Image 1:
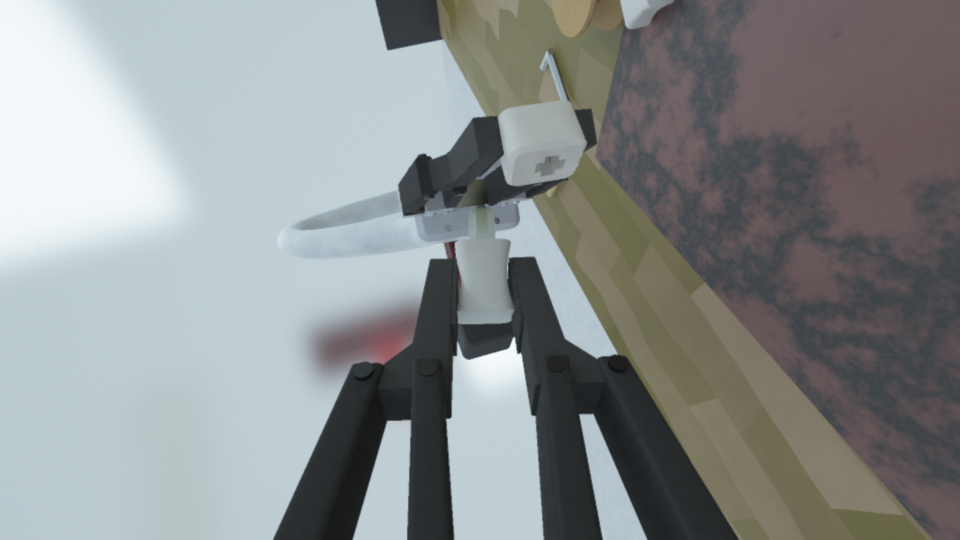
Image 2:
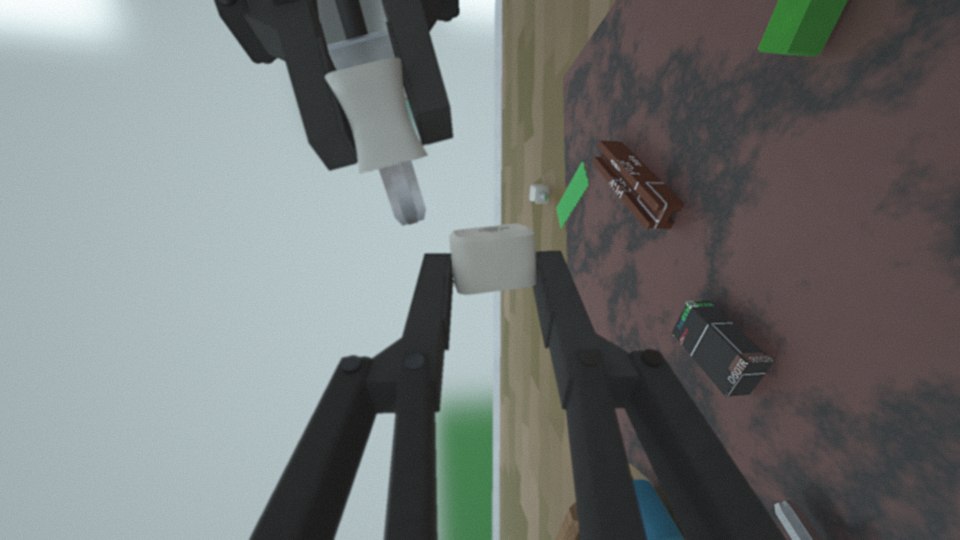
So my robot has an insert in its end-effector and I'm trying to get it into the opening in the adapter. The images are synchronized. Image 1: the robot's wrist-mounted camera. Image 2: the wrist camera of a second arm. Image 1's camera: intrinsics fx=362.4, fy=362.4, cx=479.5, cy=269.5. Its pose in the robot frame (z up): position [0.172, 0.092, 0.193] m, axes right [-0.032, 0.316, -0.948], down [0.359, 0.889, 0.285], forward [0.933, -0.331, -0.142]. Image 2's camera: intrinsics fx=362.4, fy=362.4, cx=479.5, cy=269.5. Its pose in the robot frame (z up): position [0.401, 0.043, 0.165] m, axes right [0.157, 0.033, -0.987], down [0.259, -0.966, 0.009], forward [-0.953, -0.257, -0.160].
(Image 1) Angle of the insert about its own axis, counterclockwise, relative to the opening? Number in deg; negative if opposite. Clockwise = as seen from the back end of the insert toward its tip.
0
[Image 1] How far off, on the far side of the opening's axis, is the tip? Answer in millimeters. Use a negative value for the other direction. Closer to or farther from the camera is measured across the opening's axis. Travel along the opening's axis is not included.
3.3
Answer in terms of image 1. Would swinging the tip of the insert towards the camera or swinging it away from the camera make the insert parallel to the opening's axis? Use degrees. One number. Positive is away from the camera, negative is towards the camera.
0
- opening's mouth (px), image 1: [549, 166]
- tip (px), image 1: [480, 209]
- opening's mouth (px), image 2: [493, 229]
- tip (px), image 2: [413, 222]
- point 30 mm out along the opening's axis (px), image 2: [486, 137]
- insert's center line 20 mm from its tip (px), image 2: [392, 154]
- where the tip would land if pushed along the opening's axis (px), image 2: [416, 243]
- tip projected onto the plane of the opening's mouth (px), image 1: [477, 195]
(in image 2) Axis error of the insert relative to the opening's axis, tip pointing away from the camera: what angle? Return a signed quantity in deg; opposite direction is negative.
4
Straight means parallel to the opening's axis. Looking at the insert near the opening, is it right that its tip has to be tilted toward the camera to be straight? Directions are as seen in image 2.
Yes
